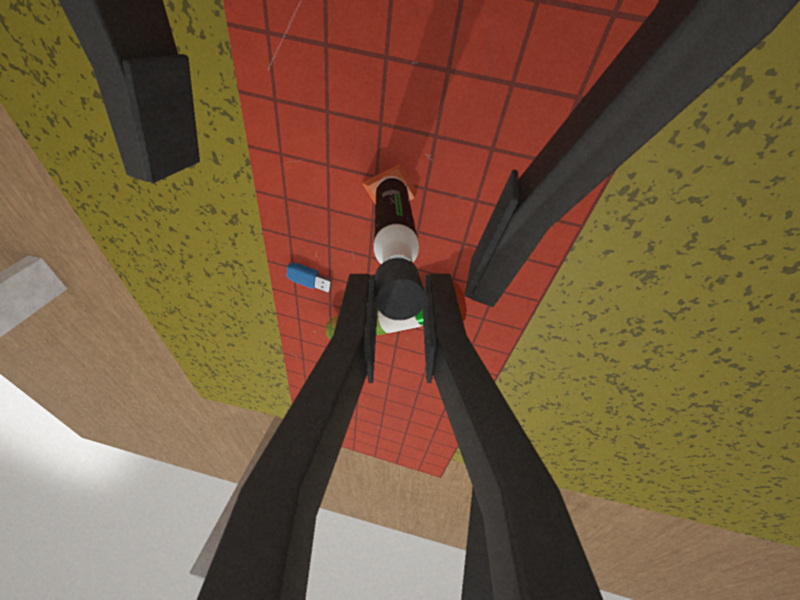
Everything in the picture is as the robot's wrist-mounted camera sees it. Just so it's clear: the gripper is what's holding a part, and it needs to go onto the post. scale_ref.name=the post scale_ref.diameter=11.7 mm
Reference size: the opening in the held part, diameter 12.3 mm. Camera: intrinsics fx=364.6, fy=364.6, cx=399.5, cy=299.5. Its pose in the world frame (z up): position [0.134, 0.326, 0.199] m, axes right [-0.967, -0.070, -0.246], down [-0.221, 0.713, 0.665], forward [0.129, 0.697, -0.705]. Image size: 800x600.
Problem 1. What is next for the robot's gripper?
Swing the part's tail end 3 degrees to the left, pivoting on its leading end. Move the part 0.7 mm to the right. Then push it straight on.

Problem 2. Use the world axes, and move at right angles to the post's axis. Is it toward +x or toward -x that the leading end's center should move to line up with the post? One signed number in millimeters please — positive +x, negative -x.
-0.7

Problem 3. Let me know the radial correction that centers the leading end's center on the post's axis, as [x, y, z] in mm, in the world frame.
[-0.7, -0.1, -0.2]

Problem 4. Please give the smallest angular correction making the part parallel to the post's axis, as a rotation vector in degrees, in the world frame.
[0, 3, 0]

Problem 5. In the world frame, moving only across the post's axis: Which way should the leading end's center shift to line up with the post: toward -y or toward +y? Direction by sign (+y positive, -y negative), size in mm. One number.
-0.1

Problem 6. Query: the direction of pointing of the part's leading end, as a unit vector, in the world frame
[0.32, 0.19, -0.93]

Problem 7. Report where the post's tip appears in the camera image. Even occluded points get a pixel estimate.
(398, 269)

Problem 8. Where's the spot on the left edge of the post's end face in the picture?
(382, 270)

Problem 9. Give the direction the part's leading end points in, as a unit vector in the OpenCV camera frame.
[-0.10, -0.55, 0.83]

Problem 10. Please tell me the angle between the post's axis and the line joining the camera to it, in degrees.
29 degrees

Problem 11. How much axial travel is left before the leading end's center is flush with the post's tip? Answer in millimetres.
5.8 mm

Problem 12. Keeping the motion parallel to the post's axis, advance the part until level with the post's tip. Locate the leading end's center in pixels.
(396, 269)
